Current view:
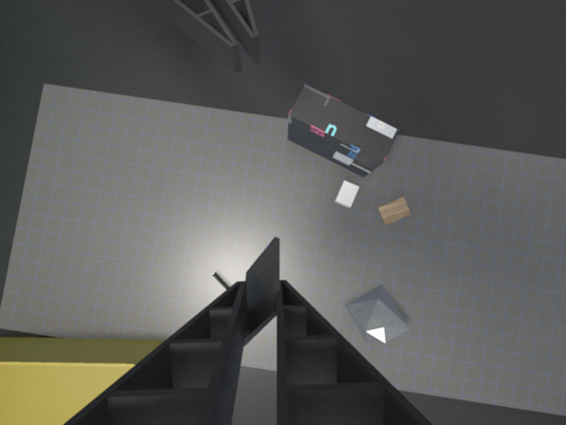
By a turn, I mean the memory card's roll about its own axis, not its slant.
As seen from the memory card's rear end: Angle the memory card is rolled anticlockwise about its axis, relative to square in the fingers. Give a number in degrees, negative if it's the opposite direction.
-31.0
